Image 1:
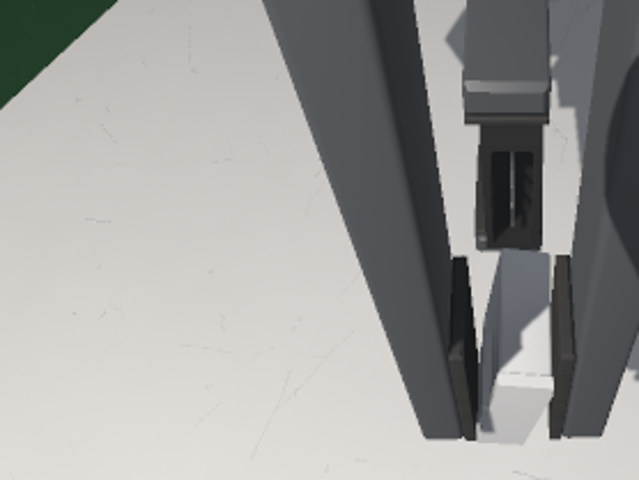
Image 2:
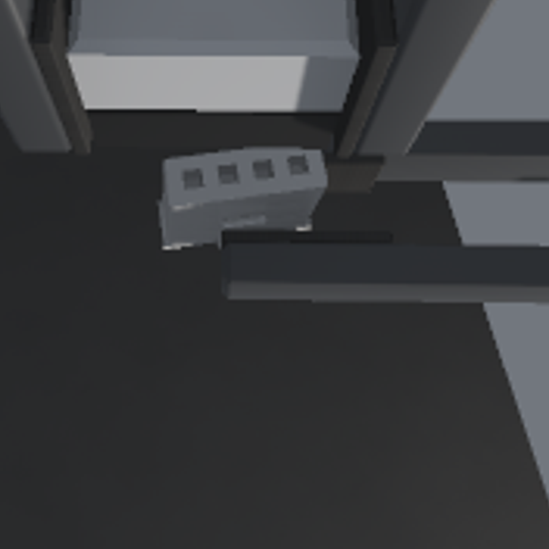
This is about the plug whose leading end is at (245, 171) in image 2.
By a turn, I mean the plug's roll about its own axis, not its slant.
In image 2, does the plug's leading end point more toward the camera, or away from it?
Toward
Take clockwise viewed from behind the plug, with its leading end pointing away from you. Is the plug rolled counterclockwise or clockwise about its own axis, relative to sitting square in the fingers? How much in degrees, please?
Clockwise, 10 degrees
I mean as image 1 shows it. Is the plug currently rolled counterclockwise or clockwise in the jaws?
Clockwise
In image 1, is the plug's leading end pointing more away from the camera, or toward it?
Away
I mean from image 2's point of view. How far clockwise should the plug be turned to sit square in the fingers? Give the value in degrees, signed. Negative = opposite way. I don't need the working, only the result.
+10
